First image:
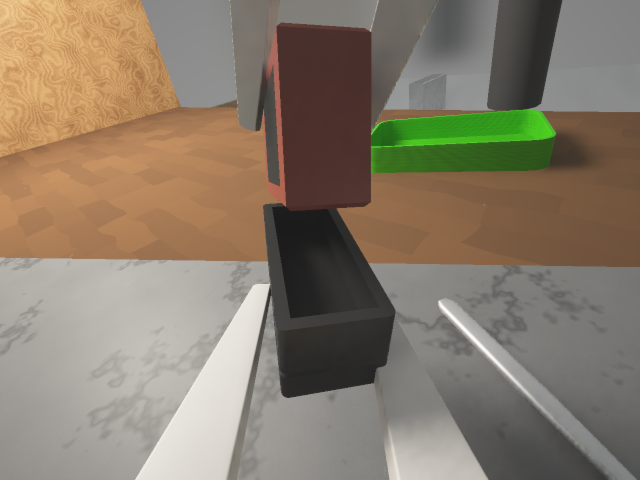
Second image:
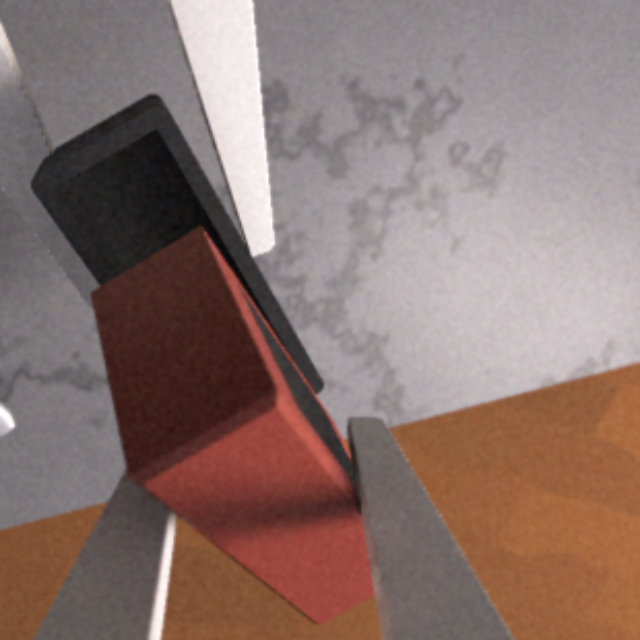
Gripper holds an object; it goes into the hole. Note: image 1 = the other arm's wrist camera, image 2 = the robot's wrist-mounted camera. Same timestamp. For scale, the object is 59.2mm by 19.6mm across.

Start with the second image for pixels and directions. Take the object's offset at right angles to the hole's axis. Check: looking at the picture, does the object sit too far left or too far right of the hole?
Too far right

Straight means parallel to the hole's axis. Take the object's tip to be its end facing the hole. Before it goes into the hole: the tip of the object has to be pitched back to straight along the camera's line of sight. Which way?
Away from the lens

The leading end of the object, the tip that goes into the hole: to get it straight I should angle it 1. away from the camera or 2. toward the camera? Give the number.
1

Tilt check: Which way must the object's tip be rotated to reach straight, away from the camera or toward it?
The tip must be rotated 17.2° away from the camera.

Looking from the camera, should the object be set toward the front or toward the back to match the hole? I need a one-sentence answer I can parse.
It should be set toward the front.

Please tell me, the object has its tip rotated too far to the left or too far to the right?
Too far to the left.

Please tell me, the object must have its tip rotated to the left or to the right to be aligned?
To the right.

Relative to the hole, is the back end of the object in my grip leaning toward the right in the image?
Yes

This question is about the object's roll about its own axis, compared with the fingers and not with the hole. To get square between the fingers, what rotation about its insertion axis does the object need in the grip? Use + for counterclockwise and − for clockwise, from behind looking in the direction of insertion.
-24.4°

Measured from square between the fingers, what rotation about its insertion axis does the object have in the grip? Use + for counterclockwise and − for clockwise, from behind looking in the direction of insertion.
24.4°

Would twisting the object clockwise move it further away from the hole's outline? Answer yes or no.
No

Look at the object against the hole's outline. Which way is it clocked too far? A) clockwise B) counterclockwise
B
